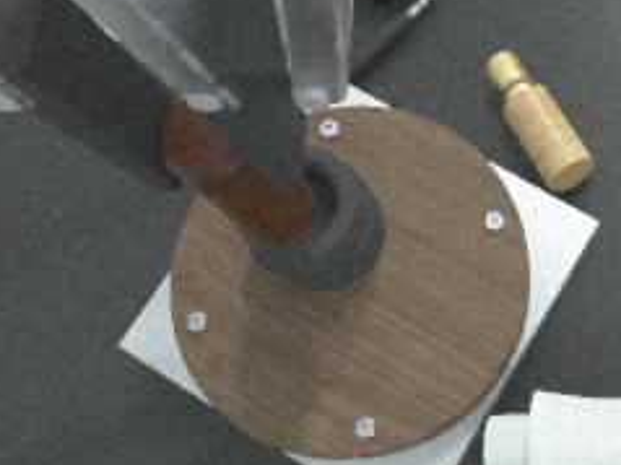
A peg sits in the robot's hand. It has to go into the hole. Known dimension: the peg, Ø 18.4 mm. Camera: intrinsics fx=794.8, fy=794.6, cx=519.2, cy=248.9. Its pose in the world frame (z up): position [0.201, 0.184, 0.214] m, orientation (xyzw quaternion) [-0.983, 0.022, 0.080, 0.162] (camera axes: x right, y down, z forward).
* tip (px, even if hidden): (281, 210)
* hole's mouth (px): (294, 202)
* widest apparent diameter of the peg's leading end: 60 px
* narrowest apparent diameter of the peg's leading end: 55 px
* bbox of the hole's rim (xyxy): [253, 163, 335, 242]
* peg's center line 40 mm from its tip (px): (221, 150)
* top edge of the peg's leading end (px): (283, 182)
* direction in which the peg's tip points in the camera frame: [0.00, 0.24, 0.97]
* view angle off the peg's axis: 23.5 degrees
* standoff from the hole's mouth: 8.9 mm
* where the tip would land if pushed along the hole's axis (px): (293, 220)
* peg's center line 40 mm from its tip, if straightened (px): (214, 150)
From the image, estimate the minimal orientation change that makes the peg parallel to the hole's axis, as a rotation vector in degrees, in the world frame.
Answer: [0, -2, 0]
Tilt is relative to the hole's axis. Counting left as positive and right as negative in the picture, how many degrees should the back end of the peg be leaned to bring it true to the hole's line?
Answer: 2.0°
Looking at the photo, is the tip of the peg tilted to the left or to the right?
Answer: To the left.
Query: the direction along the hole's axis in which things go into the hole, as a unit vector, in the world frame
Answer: [-0.13, 0.08, -0.99]
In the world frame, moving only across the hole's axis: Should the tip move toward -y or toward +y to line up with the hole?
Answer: +y
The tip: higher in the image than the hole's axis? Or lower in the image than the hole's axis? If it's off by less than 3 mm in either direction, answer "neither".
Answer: lower
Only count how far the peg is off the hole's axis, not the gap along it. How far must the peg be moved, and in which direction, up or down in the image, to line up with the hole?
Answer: 4.9 mm up
